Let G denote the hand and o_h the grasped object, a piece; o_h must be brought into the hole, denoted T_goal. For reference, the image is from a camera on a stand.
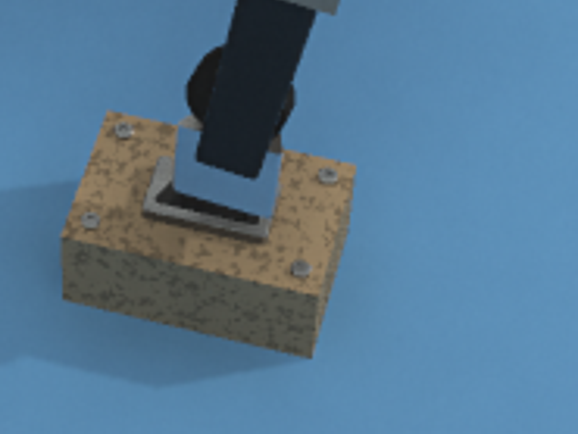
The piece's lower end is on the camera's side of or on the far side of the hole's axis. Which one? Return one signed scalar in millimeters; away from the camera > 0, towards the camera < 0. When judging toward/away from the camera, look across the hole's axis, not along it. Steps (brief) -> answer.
Tip at (228, 190), hole at (212, 194)
Gap along the axis ≈ 9.5 mm
Pushed straight in, it lands at (227, 216)
Its miss has a component of 20.7 px towards the camera
Scale that way ≈ 3.56 px/mm
Offset = 20.7 / 3.56 = 5.8 mm
=> -5.8
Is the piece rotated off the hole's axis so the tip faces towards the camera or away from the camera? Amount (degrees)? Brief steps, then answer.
Tip at (228, 190)
10 mm back along its center line: (233, 155)
If it were straight, that would be at (230, 163)
The difference has a component of 8.5 px away from the camera
At about 3.62 px/mm, that's 8.5 / 3.62 = 2.3 mm
Its tail end leans asin(2.3 / 10) = 13° that way, so its tip points towards the camera
=> Towards, 13 degrees
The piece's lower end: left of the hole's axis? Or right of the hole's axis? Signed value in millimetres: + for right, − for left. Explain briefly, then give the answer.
Tip at (228, 190), hole at (212, 194)
Gap along the axis ≈ 9.5 mm
Pushed straight in, it lands at (227, 216)
Its miss has a component of 16.5 px right
Scale that way ≈ 4.44 px/mm
Offset = 16.5 / 4.44 = 3.7 mm
=> 3.7
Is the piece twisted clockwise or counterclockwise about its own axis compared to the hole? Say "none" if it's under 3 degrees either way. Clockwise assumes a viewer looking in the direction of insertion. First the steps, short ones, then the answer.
Across its tip, its midline runs from (182, 177) to (276, 205)
Matched to the hole, that would run from (180, 180) to (277, 201)
So it's rolled about 6° clockwise
=> Clockwise
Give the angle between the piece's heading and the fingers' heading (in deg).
16 degrees
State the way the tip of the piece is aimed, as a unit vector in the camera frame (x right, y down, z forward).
[-0.04, 0.76, 0.64]
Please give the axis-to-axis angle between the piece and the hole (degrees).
14 degrees
